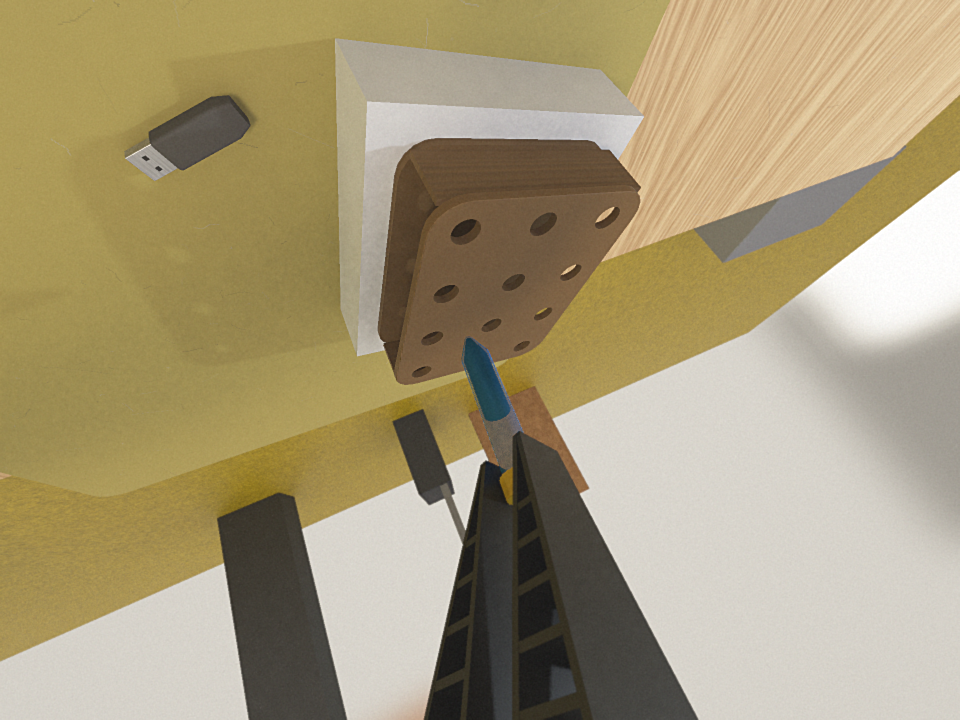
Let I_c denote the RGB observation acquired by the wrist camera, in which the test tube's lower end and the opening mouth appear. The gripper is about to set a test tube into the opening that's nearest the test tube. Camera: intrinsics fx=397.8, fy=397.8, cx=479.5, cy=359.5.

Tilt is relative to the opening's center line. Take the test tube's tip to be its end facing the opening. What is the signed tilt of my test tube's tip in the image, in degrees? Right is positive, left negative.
3°

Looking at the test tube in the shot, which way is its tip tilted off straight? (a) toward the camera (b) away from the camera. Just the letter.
b

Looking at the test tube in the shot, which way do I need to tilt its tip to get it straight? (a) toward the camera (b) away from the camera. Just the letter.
a
